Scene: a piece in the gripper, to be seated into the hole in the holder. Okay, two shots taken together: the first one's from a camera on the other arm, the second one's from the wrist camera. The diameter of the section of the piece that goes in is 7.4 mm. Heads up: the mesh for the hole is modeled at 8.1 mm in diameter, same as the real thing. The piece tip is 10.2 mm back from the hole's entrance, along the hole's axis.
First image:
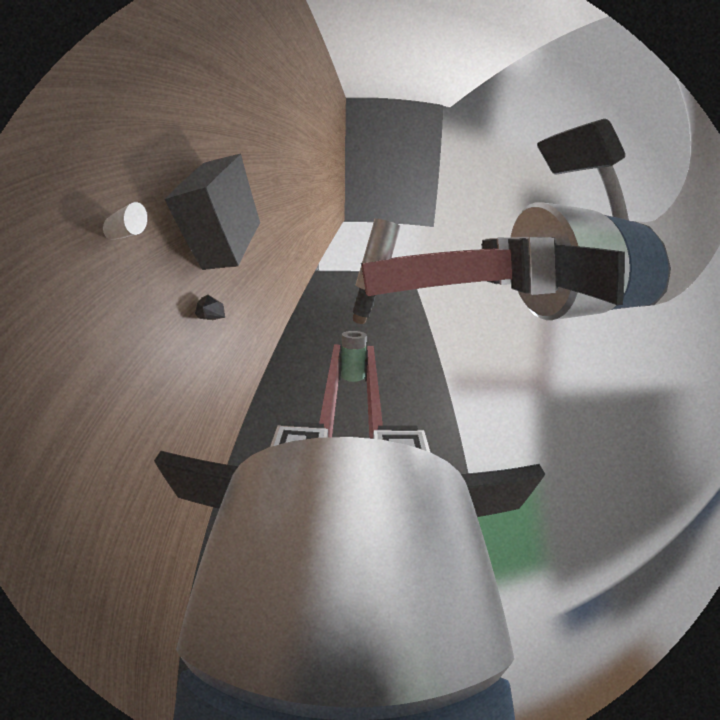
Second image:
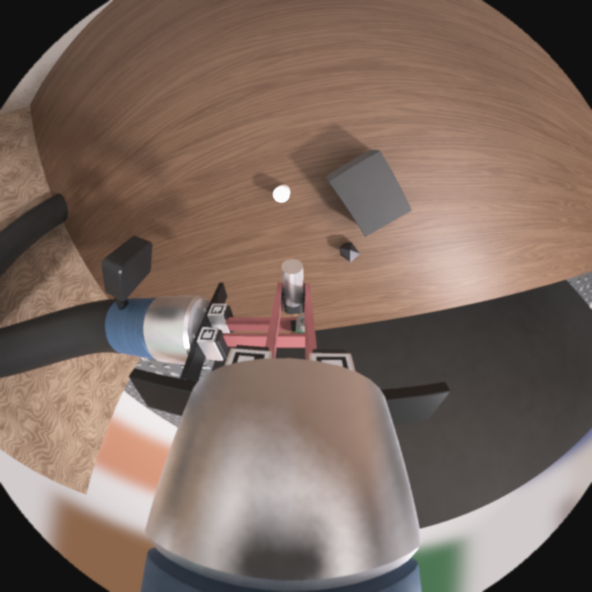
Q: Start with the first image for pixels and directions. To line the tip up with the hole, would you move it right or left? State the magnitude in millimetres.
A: 2.1 mm left

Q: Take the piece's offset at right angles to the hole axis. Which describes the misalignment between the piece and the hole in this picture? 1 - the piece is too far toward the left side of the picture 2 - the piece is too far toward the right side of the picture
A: 2

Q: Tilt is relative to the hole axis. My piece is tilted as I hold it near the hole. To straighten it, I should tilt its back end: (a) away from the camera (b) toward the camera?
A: a

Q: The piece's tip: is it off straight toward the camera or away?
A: Away, by 3°.

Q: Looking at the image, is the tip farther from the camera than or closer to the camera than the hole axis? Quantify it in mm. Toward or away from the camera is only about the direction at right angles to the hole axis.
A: 9.5 mm closer

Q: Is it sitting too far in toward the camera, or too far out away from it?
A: Too far in toward the camera

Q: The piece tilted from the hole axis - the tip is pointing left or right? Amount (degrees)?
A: 13 degrees left

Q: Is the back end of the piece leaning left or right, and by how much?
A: Right, 13°
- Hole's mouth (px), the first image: (354,334)
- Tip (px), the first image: (358,321)
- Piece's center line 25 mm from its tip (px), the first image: (371,276)
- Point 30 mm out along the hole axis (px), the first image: (356,282)
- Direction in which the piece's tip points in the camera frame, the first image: [-0.27, 0.87, 0.42]
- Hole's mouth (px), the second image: (304,320)
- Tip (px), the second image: (294,313)
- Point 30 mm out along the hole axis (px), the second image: (307,293)
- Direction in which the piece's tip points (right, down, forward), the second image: [0.02, 0.60, 0.80]
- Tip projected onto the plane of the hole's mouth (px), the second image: (293,321)
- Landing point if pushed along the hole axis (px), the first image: (357,339)

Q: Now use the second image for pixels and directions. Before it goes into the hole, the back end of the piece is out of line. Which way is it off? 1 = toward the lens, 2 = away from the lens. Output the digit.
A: 1

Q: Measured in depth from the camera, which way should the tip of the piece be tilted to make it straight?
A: Toward the camera

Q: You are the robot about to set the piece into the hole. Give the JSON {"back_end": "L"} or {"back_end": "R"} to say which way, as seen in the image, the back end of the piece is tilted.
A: {"back_end": "L"}

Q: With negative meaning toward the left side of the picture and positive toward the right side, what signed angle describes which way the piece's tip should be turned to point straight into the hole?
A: -3°
